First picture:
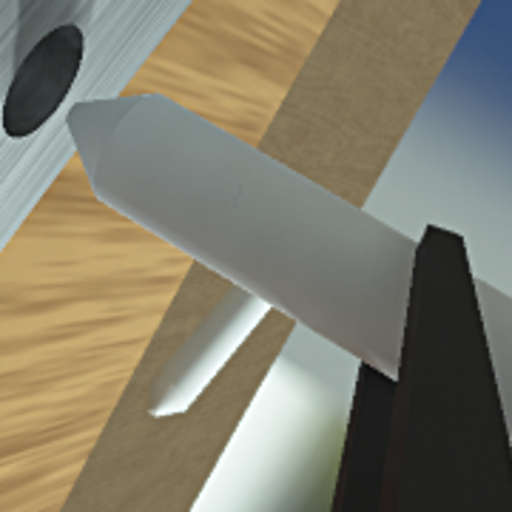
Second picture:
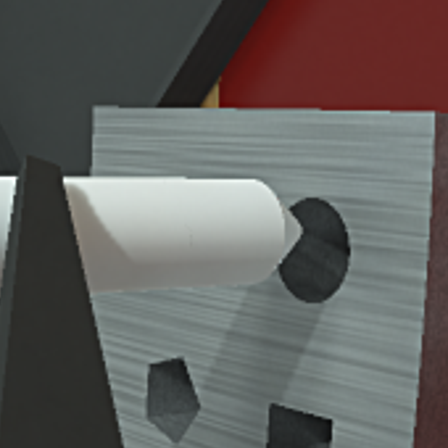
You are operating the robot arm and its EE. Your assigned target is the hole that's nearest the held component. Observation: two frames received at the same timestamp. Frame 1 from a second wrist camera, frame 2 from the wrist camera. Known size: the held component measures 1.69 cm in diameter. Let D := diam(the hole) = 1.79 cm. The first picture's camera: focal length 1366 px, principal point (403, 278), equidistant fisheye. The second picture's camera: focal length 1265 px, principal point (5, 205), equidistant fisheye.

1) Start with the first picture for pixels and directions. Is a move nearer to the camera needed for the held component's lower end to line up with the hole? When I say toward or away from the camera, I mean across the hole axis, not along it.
Yes
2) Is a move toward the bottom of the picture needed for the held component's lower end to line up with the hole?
No
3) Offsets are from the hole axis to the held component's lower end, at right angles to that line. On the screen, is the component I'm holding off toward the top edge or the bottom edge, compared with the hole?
bottom
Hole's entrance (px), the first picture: (43, 81)
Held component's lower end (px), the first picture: (73, 113)
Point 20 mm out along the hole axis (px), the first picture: (158, 151)
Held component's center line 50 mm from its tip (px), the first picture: (377, 294)
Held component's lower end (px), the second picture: (294, 230)
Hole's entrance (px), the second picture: (311, 250)
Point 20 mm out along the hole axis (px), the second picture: (223, 252)
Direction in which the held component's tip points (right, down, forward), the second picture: [0.86, -0.01, 0.51]
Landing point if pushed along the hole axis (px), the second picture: (315, 230)
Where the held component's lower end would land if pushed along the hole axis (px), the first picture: (46, 96)
